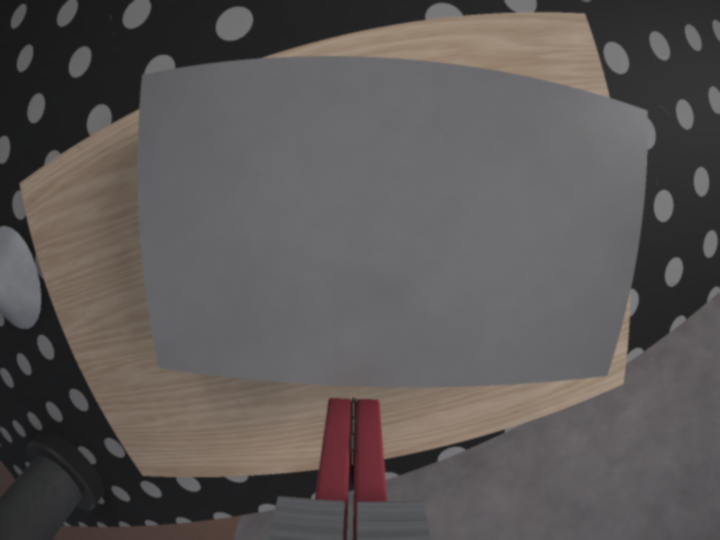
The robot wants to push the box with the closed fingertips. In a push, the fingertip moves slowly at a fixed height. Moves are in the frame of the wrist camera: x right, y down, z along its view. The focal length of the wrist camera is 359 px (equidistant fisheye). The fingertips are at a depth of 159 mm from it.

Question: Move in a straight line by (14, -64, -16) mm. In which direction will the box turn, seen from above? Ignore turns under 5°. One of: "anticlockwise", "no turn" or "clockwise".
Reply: no turn
